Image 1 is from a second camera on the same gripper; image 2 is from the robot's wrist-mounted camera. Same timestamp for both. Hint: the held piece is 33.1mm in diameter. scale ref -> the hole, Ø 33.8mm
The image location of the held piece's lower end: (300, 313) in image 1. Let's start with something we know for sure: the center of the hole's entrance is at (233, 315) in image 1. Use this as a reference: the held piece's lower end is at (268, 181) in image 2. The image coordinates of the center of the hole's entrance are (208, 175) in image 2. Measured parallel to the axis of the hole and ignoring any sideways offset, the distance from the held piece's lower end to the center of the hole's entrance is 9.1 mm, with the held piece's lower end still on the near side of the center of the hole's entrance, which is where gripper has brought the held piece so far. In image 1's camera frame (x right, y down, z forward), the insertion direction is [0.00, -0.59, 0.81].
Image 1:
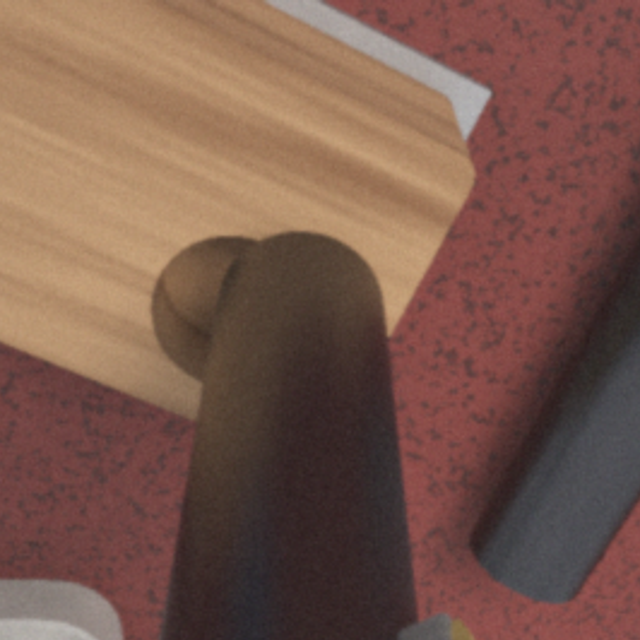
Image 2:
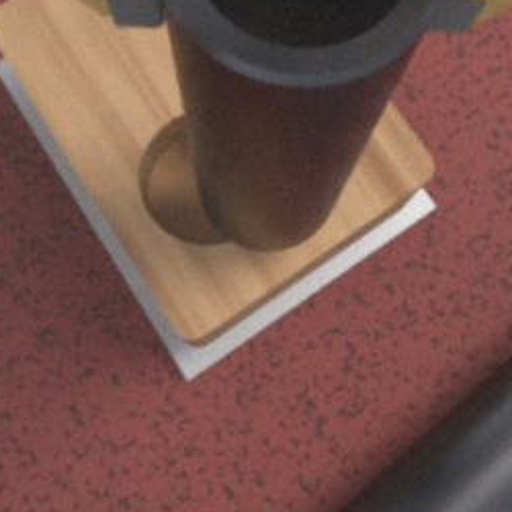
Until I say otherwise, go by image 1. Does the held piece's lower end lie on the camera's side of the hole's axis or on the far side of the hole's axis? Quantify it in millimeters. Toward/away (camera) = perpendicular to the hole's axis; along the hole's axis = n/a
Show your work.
Leading end at (300, 313), hole at (233, 315)
Gap along the axis ≈ 9.1 mm
Pushed straight in, it lands at (301, 294)
Its miss has a component of 28.0 px towards the camera
Scale that way ≈ 4.61 px/mm
Offset = 28.0 / 4.61 = 6.1 mm
=> camera's side, 6.1 mm
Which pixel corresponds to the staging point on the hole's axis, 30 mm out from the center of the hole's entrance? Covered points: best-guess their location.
(223, 383)
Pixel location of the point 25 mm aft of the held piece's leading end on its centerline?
(298, 370)
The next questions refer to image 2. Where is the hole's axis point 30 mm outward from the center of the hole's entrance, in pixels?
(204, 147)
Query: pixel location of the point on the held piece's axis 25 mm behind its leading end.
(272, 157)
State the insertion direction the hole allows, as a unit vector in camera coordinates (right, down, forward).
[-0.07, 0.33, 0.94]
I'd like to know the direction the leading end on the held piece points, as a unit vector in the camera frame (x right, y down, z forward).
[-0.07, 0.33, 0.94]
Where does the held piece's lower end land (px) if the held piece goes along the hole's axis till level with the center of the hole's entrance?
(267, 188)
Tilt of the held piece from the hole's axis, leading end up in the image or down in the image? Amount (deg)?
0 deg
